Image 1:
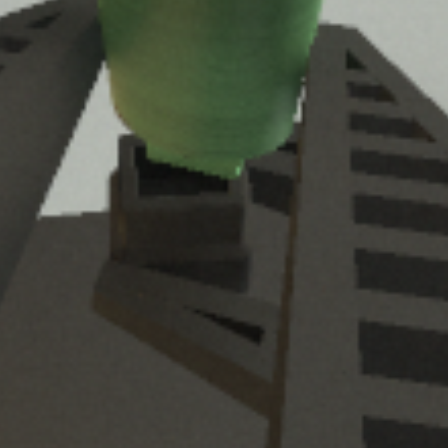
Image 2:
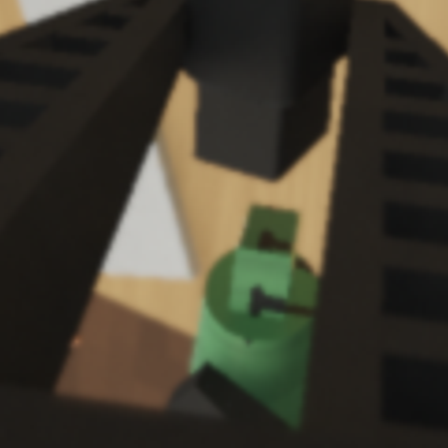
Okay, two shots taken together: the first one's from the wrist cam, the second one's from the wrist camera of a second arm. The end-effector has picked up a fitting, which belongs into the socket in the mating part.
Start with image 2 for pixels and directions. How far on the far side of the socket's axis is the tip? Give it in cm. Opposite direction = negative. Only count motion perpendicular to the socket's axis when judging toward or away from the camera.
-0.3

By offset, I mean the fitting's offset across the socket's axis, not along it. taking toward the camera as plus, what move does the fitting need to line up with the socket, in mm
-3 mm

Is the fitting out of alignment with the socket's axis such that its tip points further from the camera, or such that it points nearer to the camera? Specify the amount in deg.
Nearer, 1°

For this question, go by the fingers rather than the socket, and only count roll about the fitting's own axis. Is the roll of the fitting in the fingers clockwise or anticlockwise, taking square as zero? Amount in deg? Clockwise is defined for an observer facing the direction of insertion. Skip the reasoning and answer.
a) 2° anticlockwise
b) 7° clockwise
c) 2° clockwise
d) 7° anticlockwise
b

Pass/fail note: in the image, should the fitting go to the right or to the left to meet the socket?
To the left

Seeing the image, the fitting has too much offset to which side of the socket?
The right

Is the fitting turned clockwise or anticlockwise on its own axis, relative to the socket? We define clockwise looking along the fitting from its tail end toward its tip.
Clockwise

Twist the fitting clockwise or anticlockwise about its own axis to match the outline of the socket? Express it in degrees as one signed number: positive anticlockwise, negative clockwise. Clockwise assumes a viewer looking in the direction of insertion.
19

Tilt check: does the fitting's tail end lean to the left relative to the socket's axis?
Yes

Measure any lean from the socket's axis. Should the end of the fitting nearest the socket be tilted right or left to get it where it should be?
left
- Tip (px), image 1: [200, 147]
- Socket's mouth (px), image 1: [181, 168]
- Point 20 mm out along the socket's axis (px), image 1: [182, 79]
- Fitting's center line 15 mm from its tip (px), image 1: [203, 70]
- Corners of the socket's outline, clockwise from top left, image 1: [134, 146], [224, 141], [229, 192], [136, 196]
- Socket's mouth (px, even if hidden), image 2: [263, 146]
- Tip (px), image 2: [270, 228]
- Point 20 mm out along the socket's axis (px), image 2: [253, 290]
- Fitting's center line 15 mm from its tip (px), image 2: [256, 333]
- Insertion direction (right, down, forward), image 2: [0.06, -0.93, -0.37]
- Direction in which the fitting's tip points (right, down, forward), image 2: [0.11, -0.92, -0.38]
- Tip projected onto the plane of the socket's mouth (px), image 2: [275, 158]
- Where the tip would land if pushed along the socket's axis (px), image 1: [198, 186]
